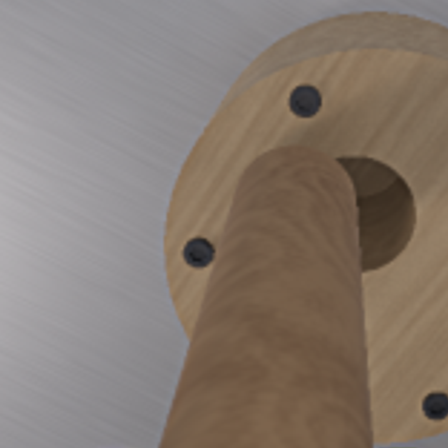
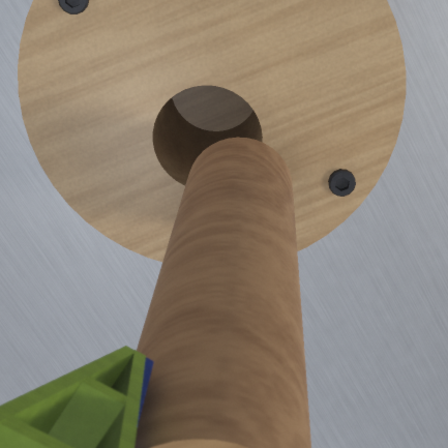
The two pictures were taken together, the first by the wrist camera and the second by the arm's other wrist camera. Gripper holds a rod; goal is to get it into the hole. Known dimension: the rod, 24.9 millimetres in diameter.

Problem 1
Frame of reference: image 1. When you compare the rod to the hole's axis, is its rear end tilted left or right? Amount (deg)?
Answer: 2 degrees right
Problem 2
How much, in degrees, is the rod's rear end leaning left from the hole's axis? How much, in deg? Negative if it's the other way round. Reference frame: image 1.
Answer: -2
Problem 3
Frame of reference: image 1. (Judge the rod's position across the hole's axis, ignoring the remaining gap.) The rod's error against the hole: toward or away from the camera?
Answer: Toward
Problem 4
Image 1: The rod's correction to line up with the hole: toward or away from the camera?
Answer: Away
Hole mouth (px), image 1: (354, 215)
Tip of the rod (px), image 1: (295, 204)
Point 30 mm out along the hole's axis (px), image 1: (352, 268)
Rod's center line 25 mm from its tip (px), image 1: (290, 248)
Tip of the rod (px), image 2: (240, 188)
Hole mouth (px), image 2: (207, 139)
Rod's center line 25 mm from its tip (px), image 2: (236, 225)
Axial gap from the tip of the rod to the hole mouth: 6.3 mm
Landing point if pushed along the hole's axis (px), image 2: (240, 179)
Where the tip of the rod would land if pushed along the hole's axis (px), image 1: (297, 195)
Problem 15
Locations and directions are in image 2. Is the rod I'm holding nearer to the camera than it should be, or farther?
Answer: It's farther than it should be.
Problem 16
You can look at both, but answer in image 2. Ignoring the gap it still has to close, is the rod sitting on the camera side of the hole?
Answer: No
